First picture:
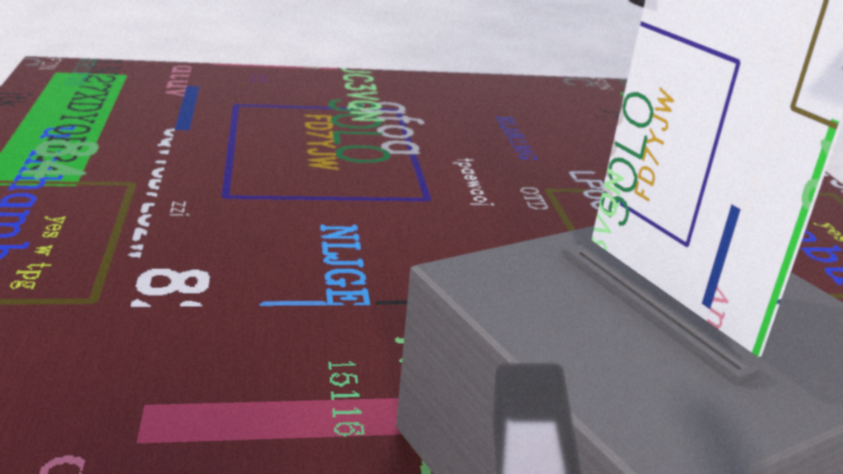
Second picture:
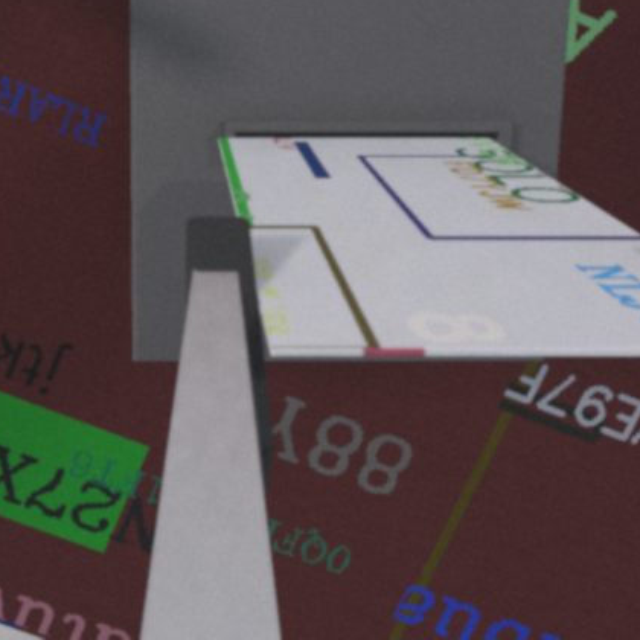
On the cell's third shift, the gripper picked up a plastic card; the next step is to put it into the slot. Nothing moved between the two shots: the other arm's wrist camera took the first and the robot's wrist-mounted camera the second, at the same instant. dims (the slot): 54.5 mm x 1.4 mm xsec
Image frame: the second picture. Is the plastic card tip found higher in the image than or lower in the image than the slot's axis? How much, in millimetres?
Higher, 0.6 mm
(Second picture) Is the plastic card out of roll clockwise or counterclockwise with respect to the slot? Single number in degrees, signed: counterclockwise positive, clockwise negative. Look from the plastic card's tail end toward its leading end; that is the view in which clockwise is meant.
0
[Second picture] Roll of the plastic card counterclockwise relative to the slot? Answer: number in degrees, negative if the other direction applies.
0
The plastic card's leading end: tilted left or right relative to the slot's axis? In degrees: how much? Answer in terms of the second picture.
0°
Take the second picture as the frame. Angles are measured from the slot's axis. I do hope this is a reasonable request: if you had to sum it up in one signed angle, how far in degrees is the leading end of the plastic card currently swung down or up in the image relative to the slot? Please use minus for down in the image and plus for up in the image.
+2°
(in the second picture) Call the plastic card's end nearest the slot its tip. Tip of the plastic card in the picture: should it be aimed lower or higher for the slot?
lower
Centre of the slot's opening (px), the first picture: (652, 303)
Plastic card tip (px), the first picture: (668, 293)
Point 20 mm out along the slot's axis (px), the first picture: (670, 229)
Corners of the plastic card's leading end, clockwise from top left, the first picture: (595, 243), (597, 242), (755, 353), (752, 354)
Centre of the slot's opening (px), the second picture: (367, 137)
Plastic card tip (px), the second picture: (353, 140)
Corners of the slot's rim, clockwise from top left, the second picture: (240, 134), (494, 134), (494, 140), (240, 140)
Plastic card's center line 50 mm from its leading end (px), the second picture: (431, 226)
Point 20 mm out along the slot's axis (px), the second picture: (393, 160)
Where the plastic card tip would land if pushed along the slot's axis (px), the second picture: (347, 134)
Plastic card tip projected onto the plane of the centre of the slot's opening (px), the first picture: (663, 312)
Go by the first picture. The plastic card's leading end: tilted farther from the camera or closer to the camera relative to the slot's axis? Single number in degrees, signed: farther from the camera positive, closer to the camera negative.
-1
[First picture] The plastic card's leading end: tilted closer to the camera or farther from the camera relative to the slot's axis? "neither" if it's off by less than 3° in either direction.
neither
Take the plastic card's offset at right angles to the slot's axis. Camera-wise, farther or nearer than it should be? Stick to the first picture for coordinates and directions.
Nearer
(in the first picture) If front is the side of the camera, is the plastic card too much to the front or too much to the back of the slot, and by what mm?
Too much to the front, 3.1 mm.
